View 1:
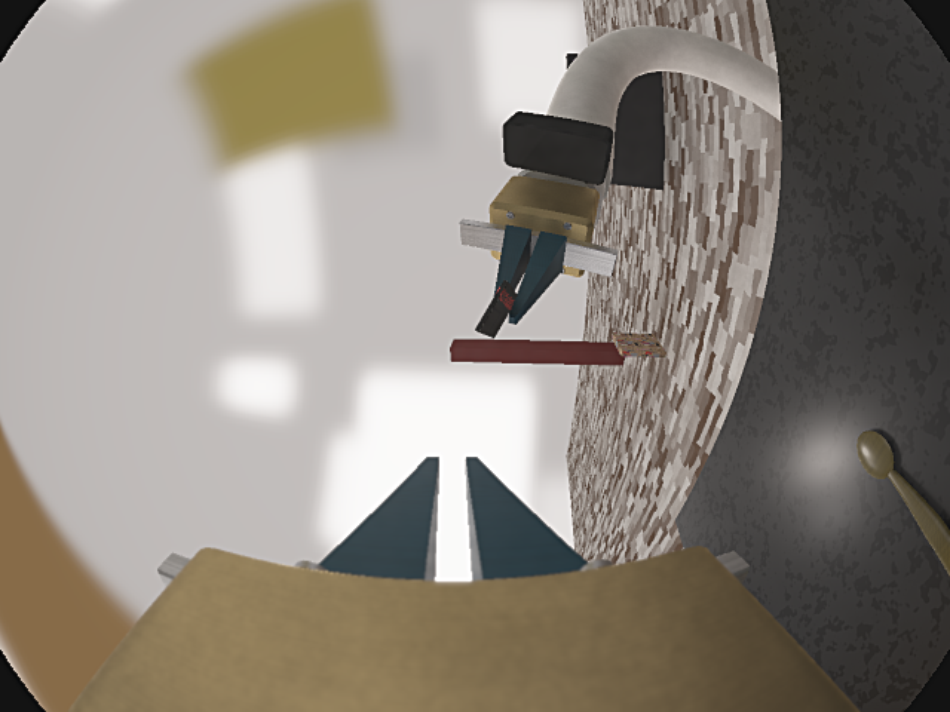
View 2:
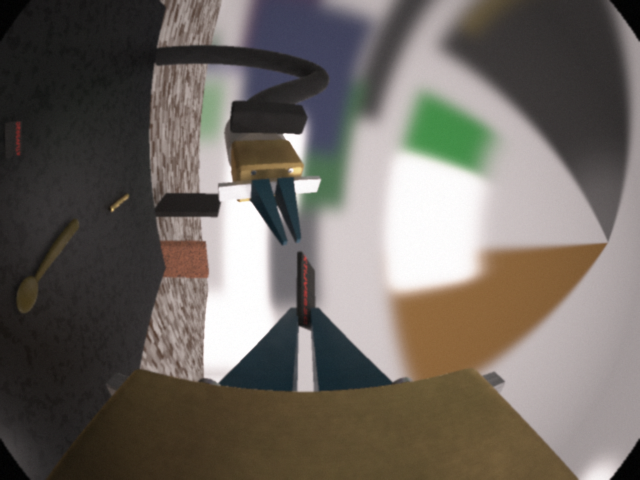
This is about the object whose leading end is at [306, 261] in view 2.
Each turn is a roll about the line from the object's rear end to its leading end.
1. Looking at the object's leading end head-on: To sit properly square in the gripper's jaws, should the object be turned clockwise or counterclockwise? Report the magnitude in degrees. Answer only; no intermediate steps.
Counterclockwise, 15.9°
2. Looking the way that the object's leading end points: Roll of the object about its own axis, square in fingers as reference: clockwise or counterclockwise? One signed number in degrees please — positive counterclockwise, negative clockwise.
15.9
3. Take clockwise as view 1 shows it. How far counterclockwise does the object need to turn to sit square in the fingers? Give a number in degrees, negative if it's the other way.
15.9
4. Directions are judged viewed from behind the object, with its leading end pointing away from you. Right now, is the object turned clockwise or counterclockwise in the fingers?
Counterclockwise
